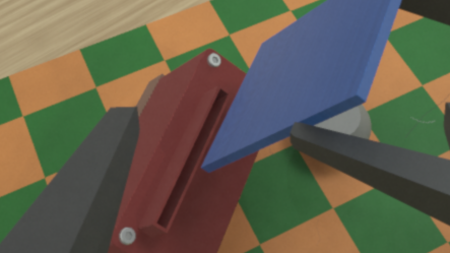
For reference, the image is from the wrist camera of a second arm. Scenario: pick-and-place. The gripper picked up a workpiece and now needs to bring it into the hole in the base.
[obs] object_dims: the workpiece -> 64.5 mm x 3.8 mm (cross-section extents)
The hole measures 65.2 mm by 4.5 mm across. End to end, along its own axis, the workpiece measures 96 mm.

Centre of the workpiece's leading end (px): [236, 104]
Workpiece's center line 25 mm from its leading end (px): [268, 85]
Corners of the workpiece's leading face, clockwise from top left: [261, 43], [268, 48], [208, 173], [200, 167]
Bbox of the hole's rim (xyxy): [156, 88, 228, 228]
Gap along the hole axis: 16.1 mm
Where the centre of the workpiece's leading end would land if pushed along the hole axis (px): [216, 113]
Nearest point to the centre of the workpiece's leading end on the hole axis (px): [214, 145]
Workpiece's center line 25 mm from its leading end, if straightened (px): [271, 87]
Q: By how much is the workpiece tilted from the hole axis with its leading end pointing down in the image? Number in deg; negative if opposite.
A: 2
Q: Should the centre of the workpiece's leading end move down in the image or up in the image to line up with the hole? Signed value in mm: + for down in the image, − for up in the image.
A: 11.6
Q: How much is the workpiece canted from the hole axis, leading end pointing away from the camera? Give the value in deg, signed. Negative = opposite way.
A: 1
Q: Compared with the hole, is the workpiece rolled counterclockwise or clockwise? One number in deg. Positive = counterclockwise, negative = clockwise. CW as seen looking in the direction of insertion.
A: -2
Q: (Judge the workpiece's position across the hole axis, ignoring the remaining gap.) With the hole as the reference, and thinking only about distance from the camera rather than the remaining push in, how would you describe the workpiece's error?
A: Further from the camera than the target
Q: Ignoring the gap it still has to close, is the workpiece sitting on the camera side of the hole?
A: No
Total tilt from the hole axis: 2°
